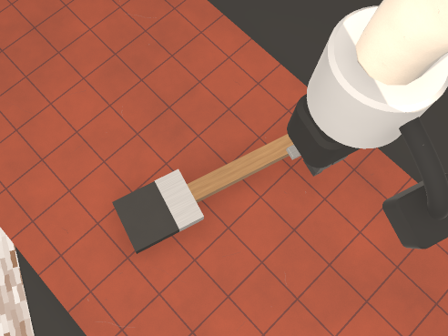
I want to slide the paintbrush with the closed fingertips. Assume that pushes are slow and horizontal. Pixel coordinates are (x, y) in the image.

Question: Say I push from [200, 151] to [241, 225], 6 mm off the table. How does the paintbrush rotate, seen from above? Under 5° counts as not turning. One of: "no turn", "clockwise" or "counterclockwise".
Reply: clockwise
